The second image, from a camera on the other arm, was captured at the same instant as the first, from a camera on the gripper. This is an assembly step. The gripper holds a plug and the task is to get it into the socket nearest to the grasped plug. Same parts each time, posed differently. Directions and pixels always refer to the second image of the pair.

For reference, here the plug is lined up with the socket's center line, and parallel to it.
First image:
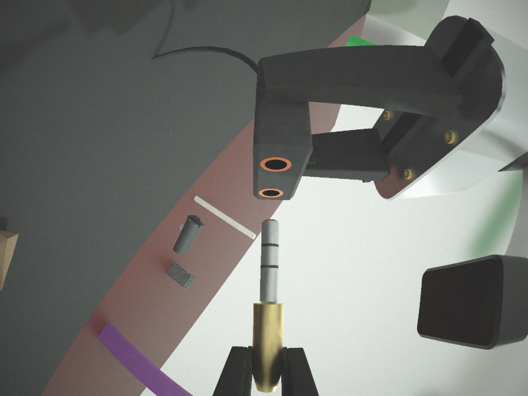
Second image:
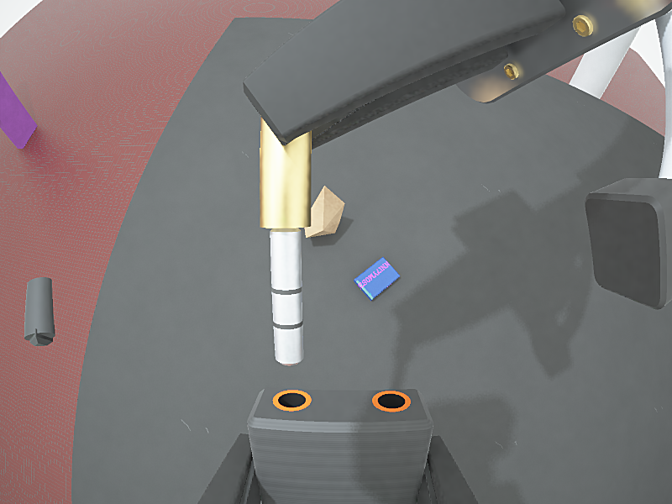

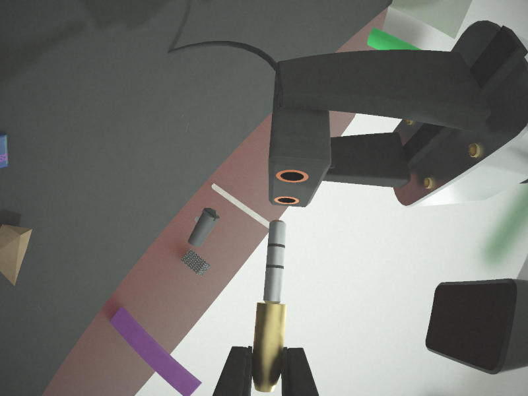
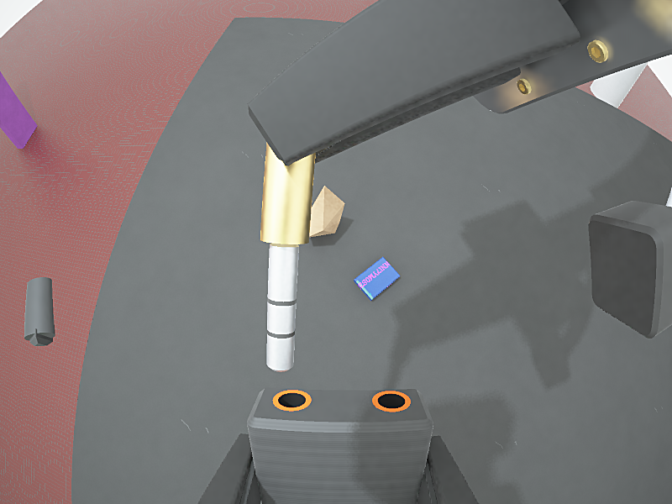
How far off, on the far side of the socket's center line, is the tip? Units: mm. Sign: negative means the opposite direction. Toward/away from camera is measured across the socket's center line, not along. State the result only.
3
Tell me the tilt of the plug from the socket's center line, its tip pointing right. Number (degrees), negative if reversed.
-4
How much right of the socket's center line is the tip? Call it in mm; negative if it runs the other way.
-2
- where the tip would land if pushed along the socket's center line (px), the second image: x=282, y=393

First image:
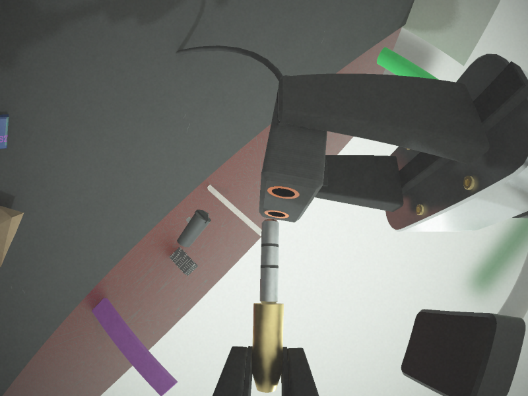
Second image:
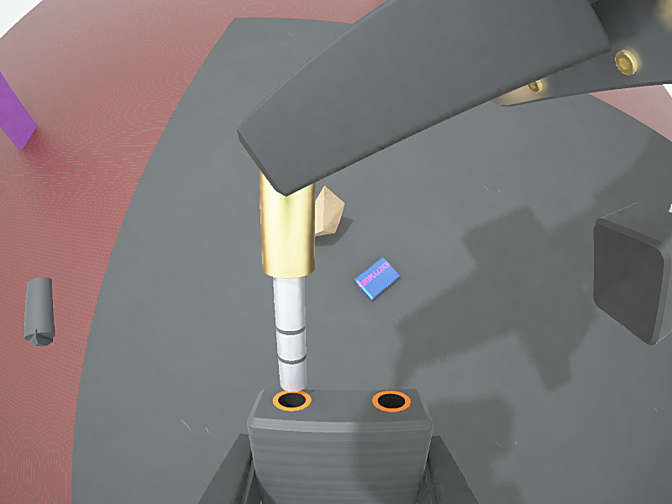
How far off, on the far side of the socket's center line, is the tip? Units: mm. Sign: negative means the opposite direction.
2
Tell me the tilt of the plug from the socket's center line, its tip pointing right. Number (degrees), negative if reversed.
0
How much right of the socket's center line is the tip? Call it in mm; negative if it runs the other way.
1
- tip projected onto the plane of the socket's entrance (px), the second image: x=294, y=396
